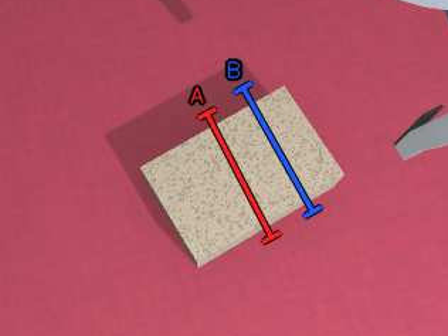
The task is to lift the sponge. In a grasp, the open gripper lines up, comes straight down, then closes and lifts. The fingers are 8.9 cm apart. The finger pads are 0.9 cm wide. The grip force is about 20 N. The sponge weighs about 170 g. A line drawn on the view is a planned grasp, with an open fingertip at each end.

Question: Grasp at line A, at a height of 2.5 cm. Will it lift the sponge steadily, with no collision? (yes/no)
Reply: yes
